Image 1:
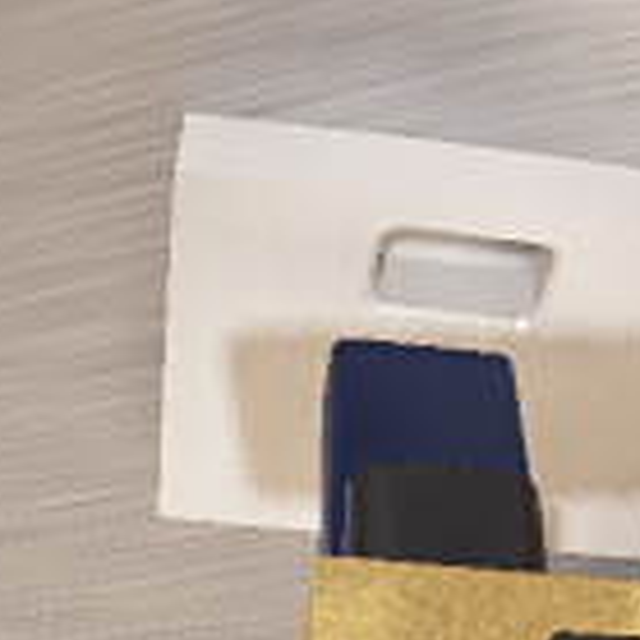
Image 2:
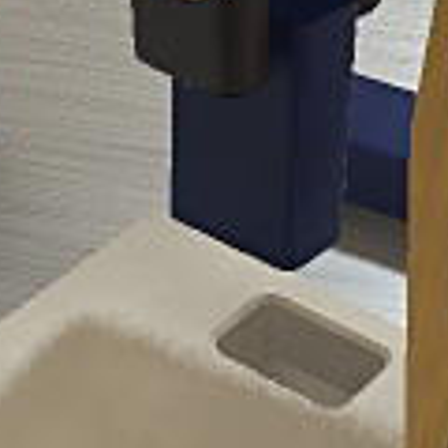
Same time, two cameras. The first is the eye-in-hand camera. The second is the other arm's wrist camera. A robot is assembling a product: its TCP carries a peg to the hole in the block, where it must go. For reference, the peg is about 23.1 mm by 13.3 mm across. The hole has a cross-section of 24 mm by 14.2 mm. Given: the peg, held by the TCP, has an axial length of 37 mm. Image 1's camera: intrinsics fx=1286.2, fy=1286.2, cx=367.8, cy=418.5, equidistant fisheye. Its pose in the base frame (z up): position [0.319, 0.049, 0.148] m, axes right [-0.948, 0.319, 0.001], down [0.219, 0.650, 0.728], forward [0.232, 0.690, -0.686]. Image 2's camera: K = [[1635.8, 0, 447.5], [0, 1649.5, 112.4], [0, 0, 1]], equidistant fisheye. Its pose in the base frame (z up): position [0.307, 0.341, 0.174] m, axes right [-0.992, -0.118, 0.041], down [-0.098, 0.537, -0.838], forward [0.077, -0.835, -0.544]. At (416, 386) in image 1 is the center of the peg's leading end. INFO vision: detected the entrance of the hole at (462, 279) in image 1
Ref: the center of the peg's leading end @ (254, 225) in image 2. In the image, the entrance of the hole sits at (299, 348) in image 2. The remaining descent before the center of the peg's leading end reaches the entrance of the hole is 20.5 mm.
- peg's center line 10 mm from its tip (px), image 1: (420, 439)
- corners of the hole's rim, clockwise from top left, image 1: (384, 229), (559, 250), (535, 326), (368, 308)
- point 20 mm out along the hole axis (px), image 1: (471, 382)
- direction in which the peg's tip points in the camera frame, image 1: [-0.01, -0.65, 0.76]
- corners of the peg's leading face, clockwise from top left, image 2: (163, 214), (223, 179), (347, 236), (289, 275)
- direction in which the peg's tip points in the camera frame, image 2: [-0.09, 0.88, 0.47]
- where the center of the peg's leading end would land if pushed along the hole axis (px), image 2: (259, 335)
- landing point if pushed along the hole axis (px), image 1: (412, 280)
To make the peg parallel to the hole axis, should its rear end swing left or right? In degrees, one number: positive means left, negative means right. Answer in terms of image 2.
4
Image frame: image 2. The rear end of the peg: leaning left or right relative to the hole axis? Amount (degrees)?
4° right
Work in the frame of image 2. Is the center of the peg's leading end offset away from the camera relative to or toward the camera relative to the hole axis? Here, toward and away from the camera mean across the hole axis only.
away
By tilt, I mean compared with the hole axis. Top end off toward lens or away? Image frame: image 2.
away
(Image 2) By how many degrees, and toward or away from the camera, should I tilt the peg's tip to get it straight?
5 degrees, away from the camera.
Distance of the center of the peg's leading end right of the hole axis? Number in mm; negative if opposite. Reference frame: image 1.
-6.9
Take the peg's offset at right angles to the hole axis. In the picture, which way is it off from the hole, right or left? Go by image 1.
left
